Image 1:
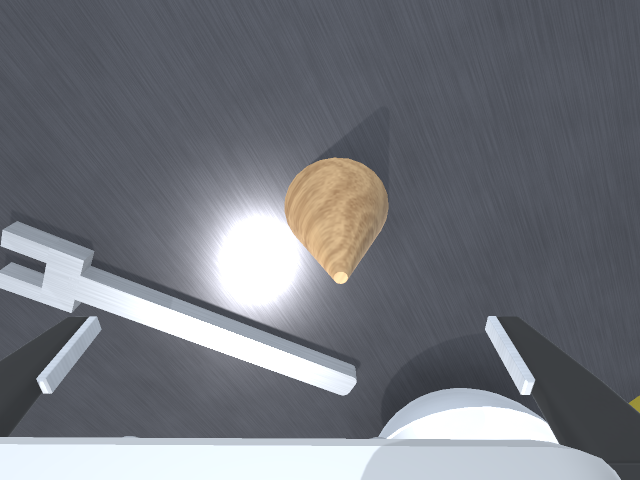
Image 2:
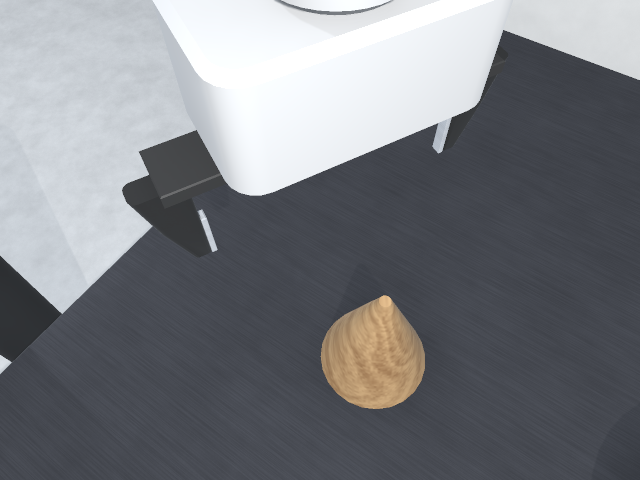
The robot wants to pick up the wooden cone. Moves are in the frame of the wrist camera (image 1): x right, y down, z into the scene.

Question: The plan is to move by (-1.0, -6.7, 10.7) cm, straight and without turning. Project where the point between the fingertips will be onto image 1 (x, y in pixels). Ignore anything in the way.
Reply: (288, 163)

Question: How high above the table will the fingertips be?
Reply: 2.9 cm

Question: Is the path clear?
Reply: Yes

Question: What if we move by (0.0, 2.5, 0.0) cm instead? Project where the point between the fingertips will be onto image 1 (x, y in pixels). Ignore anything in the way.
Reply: (291, 410)

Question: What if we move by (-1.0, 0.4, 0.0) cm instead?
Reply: (255, 337)

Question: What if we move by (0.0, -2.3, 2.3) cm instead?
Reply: (296, 241)

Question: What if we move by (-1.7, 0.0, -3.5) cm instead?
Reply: (188, 361)
